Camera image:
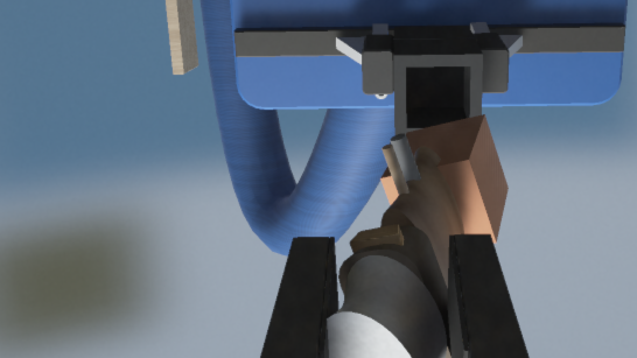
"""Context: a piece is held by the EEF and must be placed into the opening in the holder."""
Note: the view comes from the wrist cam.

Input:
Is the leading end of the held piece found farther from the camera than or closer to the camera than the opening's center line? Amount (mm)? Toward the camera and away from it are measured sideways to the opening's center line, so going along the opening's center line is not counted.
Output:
0.5 mm closer

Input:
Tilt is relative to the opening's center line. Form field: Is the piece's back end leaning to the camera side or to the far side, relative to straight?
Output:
The back end leans 2° to the far side.

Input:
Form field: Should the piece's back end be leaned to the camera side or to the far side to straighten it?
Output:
The back end should be leaned 2° to the camera side.

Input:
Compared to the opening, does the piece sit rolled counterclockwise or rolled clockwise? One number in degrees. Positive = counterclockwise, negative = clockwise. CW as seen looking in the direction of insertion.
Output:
18

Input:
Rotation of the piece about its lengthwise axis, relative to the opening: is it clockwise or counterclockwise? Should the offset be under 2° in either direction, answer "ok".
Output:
counterclockwise

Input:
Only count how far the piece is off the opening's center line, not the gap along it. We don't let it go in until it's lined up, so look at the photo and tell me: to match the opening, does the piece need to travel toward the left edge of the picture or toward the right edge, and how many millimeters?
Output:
Toward the left edge, 1.8 mm

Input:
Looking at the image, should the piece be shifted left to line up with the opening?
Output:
Yes

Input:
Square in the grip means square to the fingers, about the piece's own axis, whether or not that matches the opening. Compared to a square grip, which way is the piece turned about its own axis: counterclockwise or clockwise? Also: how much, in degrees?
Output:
19° counterclockwise

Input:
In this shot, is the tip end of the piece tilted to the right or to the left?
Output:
It's tilted to the right.

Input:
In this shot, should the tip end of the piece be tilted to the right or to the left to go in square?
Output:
It should be tilted to the left.

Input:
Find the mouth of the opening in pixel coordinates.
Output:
(438, 97)

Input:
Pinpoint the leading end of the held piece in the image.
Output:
(458, 158)

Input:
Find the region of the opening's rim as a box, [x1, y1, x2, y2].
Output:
[405, 66, 470, 128]

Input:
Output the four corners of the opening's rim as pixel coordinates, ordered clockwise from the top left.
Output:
(405, 67), (470, 66), (469, 127), (406, 128)

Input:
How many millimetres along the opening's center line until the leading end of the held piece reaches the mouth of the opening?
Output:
48.3 mm

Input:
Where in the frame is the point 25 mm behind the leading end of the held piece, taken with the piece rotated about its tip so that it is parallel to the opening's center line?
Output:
(469, 208)

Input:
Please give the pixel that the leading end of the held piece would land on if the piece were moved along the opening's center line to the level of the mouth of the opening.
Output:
(444, 94)
